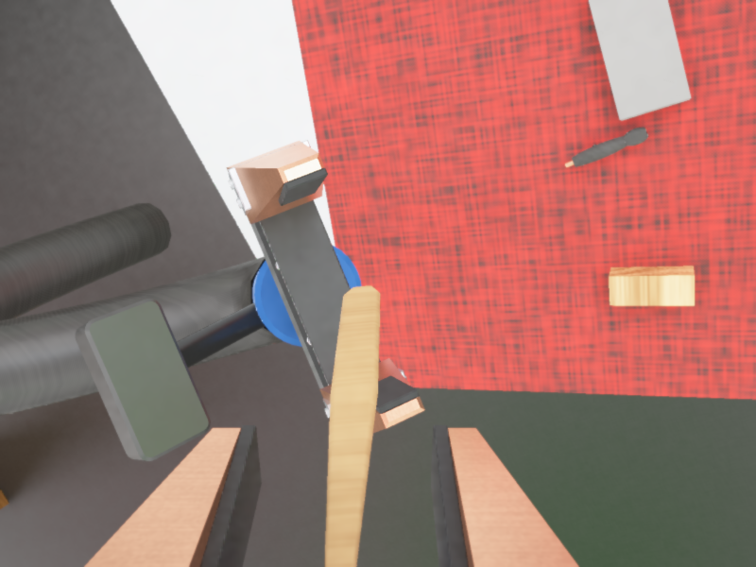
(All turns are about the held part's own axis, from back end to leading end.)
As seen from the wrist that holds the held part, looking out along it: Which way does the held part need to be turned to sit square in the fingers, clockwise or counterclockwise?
Clockwise
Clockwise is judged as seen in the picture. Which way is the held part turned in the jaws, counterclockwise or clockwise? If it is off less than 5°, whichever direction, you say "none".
Counterclockwise
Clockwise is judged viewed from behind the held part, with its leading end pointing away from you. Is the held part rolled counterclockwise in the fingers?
Yes
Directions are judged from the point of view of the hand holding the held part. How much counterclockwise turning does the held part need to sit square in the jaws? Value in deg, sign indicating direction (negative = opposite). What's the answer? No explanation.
-7
